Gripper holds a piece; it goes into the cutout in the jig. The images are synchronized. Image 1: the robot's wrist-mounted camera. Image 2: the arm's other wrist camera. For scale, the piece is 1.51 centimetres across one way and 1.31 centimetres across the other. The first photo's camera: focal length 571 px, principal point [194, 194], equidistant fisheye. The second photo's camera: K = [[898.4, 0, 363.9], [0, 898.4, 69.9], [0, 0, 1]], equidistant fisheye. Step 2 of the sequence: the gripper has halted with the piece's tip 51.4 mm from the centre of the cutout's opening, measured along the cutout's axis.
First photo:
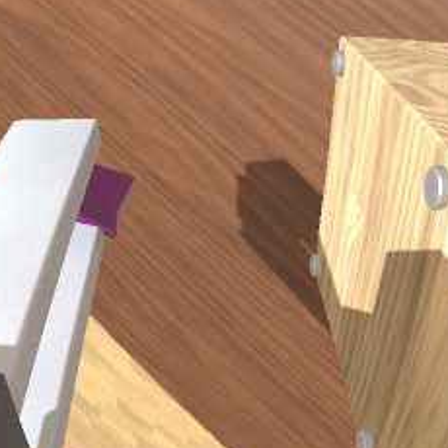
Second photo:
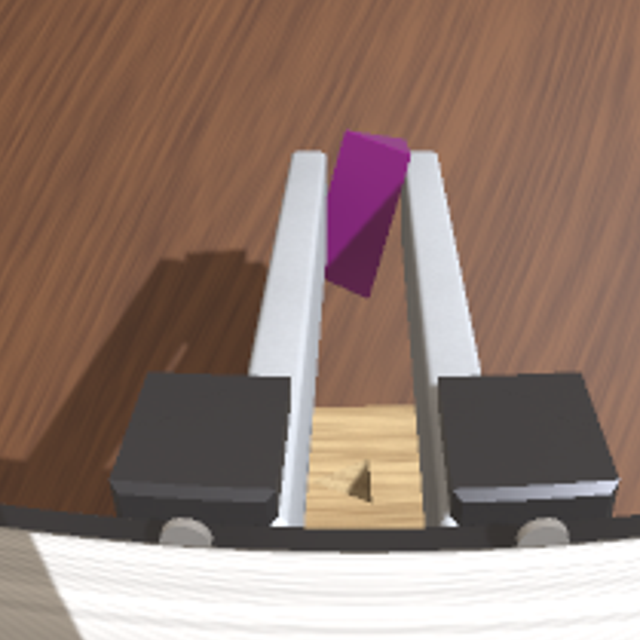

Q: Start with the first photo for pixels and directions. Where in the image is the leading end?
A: [123, 208]
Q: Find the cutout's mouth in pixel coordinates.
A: [353, 217]
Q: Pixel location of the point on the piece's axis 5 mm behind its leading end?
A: [102, 202]
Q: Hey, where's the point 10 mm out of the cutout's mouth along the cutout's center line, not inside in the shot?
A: [309, 217]
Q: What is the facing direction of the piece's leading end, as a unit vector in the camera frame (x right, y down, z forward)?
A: [0.95, 0.31, 0.00]
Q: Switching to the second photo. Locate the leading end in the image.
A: [347, 281]
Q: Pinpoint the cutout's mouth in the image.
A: [350, 480]
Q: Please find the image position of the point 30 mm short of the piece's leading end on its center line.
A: [386, 144]
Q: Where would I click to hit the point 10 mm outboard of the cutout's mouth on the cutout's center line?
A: [350, 448]
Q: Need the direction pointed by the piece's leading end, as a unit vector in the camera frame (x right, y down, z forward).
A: [-0.26, 0.96, 0.11]
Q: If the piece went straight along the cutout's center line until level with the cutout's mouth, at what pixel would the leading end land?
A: [349, 468]
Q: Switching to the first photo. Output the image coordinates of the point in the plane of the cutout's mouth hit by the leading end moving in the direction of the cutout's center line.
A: [348, 208]
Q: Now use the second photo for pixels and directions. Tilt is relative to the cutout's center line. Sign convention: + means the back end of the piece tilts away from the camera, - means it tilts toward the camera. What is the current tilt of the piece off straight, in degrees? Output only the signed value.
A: +9
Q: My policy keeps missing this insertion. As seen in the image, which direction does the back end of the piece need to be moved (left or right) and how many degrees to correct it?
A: Left, 16 degrees
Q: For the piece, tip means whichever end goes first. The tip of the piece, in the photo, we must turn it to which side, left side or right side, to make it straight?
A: right
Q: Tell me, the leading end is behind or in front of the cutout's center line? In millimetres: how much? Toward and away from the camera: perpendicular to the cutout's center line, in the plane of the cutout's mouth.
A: behind, 4.2 mm
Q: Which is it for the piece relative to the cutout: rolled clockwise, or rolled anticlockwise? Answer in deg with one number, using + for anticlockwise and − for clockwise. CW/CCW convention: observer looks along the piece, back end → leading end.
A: -2
